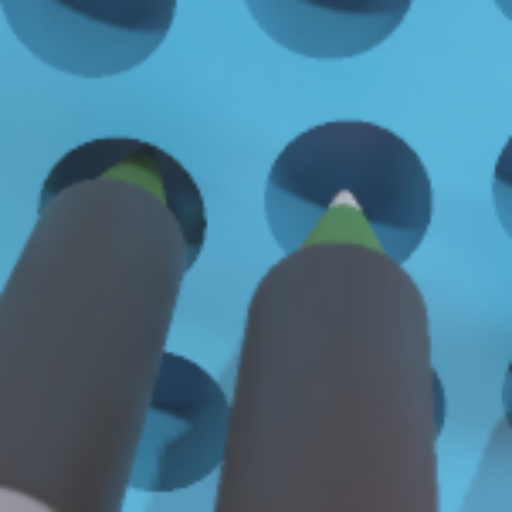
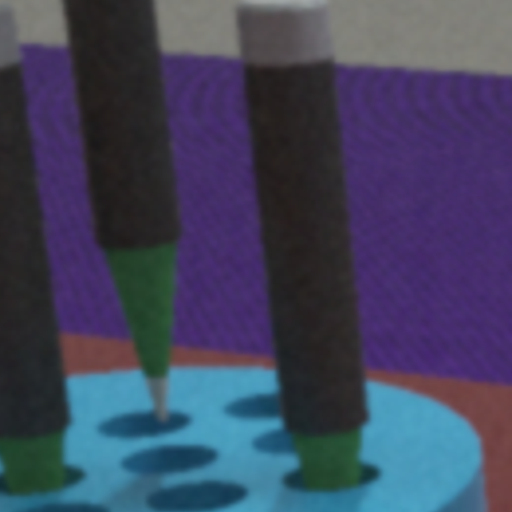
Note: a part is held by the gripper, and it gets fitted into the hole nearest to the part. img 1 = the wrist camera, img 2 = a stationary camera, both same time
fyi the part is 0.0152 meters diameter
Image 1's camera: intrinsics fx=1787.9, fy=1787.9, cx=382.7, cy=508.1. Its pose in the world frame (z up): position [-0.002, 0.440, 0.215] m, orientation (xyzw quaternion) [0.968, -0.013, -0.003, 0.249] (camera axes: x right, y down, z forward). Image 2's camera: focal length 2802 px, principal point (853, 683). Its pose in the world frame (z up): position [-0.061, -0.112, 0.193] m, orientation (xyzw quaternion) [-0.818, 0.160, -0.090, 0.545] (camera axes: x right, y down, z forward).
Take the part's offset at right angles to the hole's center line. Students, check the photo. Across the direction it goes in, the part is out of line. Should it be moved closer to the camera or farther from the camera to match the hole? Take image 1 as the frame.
Farther
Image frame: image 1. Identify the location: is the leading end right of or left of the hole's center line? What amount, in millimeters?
left, 0.4 mm
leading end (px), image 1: (345, 198)
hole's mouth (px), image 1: (348, 202)
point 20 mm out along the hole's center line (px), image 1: (344, 273)
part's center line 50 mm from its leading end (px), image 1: (332, 419)
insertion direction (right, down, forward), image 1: [0.00, -0.48, 0.88]
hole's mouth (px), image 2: (169, 459)
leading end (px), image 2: (162, 419)
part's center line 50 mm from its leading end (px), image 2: (126, 140)
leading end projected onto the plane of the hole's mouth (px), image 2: (166, 455)
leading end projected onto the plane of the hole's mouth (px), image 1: (346, 176)
